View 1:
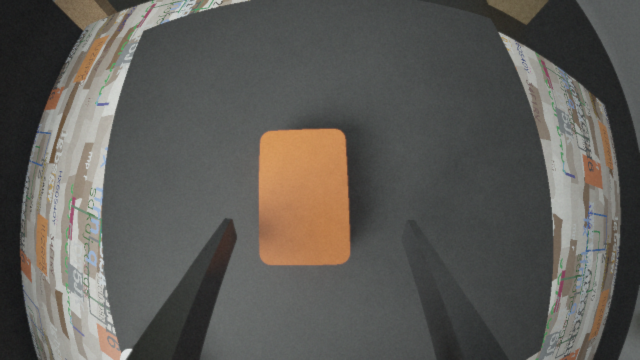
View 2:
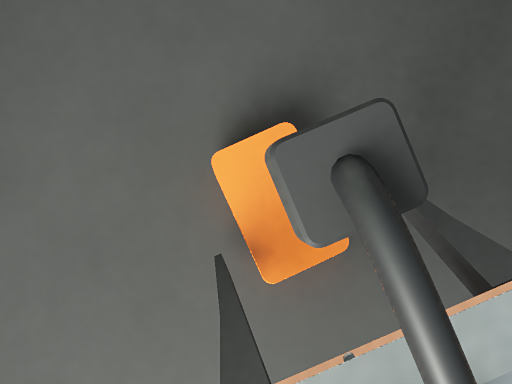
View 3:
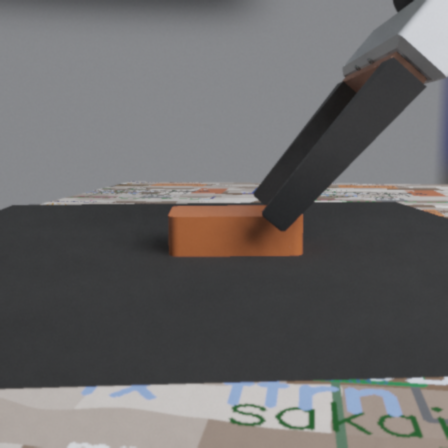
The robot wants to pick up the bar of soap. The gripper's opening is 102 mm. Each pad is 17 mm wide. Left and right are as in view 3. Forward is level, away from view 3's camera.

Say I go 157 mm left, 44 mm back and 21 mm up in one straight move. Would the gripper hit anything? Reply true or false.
false
